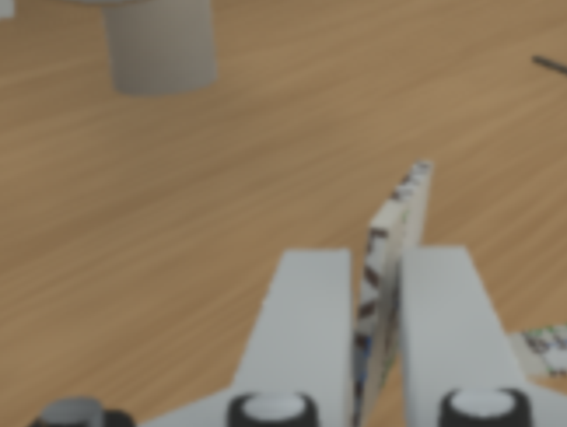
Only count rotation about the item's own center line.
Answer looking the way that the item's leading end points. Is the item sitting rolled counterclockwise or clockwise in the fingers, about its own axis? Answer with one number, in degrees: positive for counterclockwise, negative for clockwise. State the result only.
-9

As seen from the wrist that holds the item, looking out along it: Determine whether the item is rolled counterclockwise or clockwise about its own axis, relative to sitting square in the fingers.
clockwise

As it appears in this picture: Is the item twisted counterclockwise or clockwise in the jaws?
clockwise

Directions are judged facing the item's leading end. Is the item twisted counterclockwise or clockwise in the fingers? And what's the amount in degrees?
9° counterclockwise
